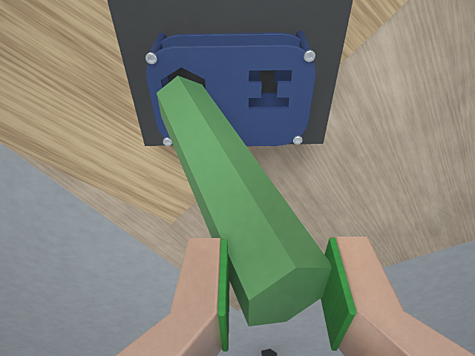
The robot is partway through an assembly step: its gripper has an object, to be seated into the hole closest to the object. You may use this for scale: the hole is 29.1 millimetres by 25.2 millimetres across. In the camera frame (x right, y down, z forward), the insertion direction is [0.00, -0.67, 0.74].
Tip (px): (181, 100)
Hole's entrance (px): (184, 91)
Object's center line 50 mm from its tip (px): (208, 149)
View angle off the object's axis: 28°
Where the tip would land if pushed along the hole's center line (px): (184, 89)
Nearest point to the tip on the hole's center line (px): (181, 102)

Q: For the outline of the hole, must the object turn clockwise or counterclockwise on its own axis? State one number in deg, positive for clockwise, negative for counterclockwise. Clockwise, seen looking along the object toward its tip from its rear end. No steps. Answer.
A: 0

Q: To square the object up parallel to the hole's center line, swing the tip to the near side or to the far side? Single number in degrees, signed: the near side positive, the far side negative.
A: 9

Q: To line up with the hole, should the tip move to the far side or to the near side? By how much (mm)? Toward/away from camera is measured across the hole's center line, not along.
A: Far side, 1 mm

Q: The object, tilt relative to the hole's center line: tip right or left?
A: Left

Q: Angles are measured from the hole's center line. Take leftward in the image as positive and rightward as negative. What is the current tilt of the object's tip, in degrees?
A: 19°
